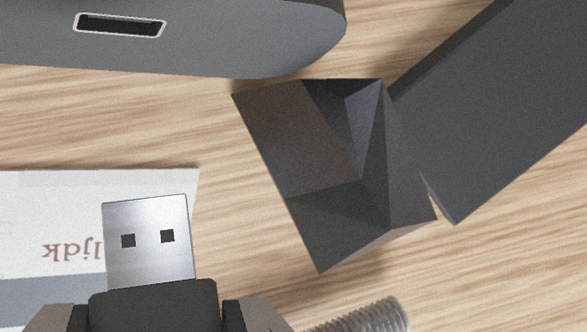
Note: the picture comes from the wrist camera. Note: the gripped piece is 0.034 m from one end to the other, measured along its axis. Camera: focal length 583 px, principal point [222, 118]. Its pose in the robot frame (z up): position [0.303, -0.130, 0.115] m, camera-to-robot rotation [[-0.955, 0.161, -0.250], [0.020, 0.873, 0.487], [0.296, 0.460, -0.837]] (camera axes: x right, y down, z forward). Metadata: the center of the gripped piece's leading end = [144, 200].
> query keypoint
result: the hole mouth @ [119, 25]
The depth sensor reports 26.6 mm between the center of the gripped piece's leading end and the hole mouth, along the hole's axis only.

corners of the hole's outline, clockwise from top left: [80, 13], [164, 21], [156, 36], [75, 29]
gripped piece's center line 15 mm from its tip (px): [154, 309]
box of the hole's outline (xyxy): [75, 13, 164, 36]
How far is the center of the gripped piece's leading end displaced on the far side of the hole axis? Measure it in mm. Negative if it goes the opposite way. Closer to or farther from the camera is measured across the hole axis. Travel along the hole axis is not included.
3.0
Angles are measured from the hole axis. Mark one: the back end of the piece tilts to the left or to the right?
right
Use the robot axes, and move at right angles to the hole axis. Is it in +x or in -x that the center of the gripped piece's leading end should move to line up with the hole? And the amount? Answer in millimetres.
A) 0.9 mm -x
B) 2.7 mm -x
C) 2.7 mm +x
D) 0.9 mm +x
C
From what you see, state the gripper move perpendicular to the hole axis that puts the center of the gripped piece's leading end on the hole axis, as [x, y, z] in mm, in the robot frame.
[2.7, -2.4, 1.6]
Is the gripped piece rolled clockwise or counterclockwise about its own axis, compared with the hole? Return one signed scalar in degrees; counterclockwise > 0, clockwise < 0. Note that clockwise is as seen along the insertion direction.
14
